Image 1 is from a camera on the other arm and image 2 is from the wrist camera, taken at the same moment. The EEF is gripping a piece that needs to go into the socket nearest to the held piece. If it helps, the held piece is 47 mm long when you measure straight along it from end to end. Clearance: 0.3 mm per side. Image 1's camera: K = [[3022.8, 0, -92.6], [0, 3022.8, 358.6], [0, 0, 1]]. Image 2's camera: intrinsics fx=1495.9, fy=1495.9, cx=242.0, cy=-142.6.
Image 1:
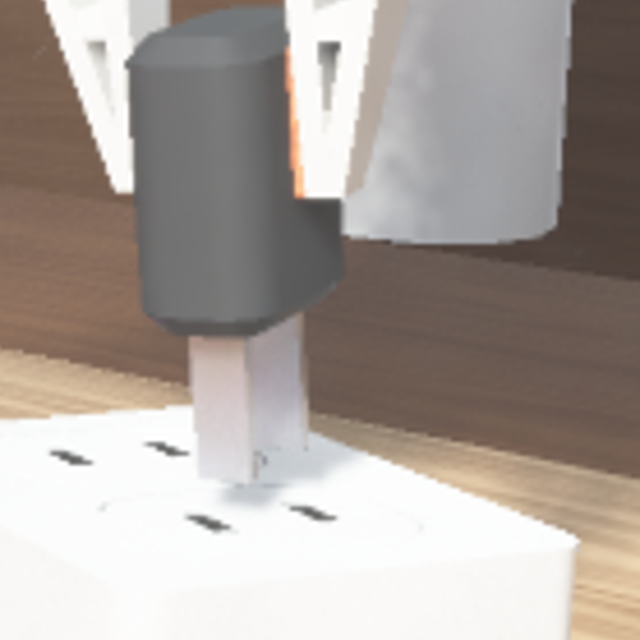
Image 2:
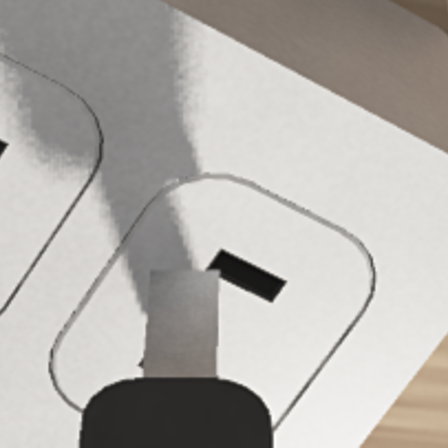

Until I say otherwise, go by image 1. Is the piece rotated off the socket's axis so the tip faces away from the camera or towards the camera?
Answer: Away

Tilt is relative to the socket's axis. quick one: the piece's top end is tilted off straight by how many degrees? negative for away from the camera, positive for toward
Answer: +3°

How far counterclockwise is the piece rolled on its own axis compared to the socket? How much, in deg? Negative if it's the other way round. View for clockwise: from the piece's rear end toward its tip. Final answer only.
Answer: +32

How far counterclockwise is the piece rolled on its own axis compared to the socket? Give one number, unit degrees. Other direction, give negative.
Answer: +32

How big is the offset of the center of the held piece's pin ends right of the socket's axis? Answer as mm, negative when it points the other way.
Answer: -1.0

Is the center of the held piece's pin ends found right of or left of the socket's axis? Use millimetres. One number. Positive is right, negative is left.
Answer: -1.0

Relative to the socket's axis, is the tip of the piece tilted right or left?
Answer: Right

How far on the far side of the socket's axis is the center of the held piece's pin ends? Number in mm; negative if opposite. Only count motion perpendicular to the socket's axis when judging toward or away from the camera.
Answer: +4.2

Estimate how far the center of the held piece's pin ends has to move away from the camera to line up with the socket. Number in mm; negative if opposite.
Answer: -4.2
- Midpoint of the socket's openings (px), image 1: (260, 517)
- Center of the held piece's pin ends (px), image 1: (254, 465)
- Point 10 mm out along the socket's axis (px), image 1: (265, 425)
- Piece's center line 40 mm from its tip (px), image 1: (233, 93)
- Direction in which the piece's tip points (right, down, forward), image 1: [0.08, 0.97, 0.24]
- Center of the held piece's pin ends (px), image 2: (186, 326)
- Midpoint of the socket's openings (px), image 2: (212, 323)
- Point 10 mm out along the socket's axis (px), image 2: (217, 392)
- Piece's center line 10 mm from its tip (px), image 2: (182, 407)
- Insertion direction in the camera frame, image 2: [-0.07, -0.34, 0.94]
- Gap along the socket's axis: 4.7 mm
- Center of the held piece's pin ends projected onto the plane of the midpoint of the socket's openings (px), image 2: (184, 296)
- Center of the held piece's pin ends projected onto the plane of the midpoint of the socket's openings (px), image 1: (252, 507)
